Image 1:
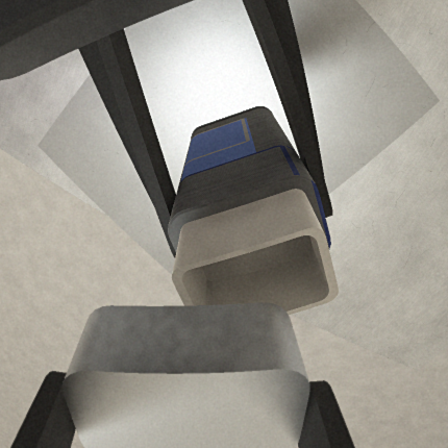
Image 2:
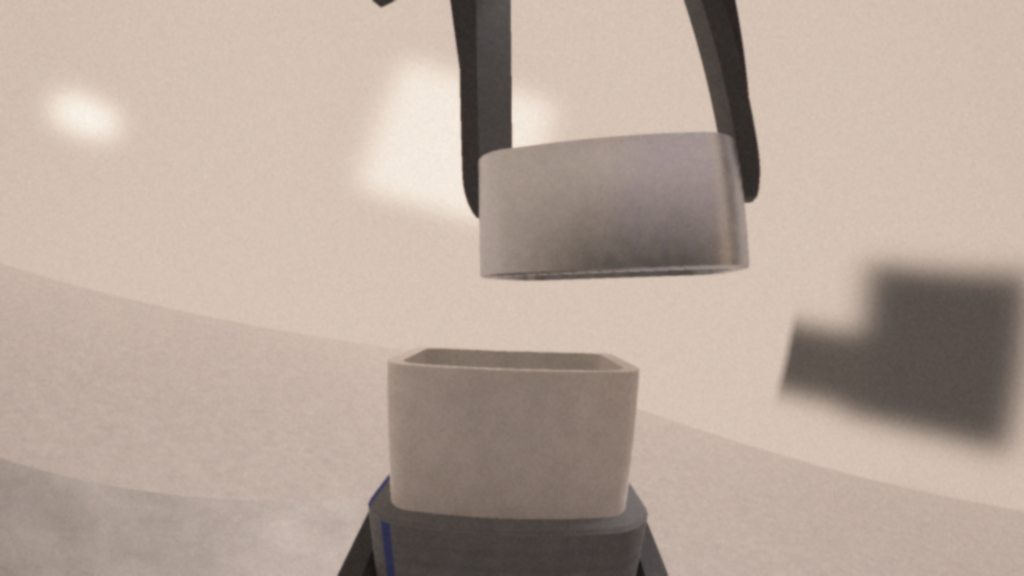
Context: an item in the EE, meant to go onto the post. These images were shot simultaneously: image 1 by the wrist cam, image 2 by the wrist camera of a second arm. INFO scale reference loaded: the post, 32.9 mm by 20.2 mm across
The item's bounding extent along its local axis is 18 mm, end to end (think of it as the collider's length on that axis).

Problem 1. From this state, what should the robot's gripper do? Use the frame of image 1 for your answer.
Tilt the item's tail end 2.8° to the left and 2.5° further from the camera, pivoting on its leading end. Roll it 17.9° anticlockwise, as seen from its tail end. Move the item 13.8 mm to the right and 7.7 mm nearer to the camera. Then guide it straight on.

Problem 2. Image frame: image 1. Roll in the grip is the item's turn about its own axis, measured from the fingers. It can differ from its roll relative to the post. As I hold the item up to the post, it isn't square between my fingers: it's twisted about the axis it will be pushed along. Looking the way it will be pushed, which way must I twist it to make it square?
Clockwise

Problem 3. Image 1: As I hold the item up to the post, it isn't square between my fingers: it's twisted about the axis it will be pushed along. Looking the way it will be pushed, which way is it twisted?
Counterclockwise

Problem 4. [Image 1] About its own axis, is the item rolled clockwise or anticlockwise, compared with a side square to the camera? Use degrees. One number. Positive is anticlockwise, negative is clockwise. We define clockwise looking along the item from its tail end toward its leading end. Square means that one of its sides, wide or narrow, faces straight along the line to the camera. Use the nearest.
4.2
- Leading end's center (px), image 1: (189, 356)
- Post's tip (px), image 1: (257, 287)
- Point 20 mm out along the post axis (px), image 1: (265, 353)
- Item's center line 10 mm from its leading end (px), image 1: (187, 392)
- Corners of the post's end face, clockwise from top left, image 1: (167, 270), (322, 223), (340, 298), (200, 337)
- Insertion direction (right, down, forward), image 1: [0.07, -0.28, 0.96]
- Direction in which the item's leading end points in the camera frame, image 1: [0.02, -0.24, 0.97]
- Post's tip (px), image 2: (513, 358)
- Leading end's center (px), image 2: (615, 275)
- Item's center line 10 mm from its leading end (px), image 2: (612, 212)
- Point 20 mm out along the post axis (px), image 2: (518, 221)
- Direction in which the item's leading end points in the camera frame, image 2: [0.03, 1.00, -0.02]
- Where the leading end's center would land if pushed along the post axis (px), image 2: (612, 357)
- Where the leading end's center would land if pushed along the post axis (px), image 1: (193, 315)

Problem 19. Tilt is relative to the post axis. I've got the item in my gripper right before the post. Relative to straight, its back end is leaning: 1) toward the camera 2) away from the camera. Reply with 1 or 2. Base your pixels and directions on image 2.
1

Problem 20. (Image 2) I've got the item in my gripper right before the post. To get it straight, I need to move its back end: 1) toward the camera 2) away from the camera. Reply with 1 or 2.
2
